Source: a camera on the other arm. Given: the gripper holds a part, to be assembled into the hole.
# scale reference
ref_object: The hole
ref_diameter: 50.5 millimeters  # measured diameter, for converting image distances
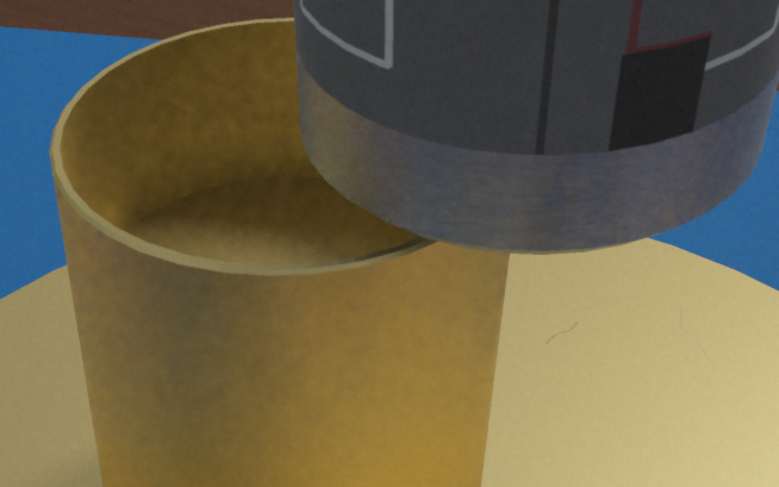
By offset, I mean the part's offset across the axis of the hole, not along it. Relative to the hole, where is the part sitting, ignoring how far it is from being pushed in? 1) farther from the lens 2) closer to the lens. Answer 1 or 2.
2
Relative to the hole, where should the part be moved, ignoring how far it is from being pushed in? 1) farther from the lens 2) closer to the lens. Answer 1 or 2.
1
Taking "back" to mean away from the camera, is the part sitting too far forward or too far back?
too far forward
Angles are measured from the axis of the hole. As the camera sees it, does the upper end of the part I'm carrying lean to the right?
No
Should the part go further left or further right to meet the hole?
left
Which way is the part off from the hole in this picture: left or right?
right
